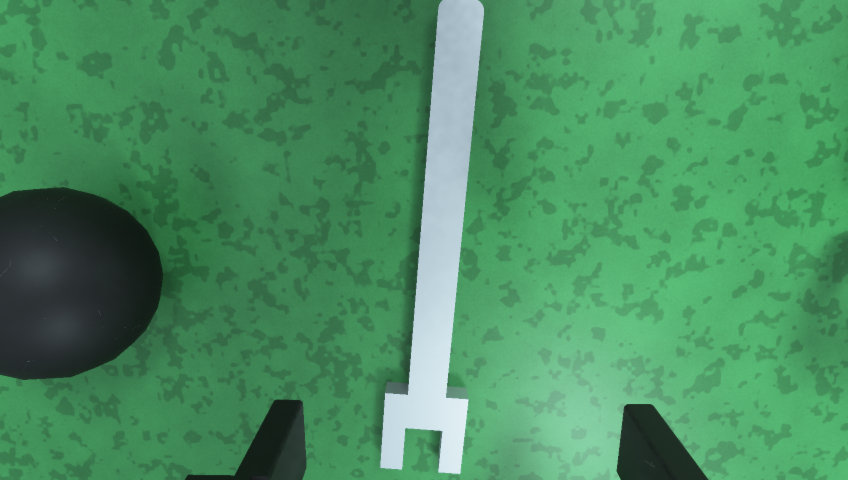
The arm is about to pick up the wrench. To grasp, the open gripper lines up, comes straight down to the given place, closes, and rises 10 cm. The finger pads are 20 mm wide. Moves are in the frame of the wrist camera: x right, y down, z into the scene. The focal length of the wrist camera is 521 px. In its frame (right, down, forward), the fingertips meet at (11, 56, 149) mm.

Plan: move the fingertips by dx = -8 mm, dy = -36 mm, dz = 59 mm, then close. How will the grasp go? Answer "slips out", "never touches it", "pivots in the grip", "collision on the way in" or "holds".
holds

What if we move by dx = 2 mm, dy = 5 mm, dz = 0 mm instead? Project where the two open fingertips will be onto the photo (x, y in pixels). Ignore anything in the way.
(313, 452) and (628, 456)

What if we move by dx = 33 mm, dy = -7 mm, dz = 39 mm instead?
(420, 375) and (670, 378)

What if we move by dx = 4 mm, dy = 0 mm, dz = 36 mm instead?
(340, 396) and (593, 399)

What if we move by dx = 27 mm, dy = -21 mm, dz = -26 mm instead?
(395, 387) and (775, 392)

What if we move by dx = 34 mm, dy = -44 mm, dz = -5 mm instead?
(424, 283) and (750, 286)

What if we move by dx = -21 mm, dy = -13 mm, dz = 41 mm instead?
(274, 357) and (520, 360)

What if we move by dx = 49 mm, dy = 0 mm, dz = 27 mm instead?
(468, 405) and (735, 408)
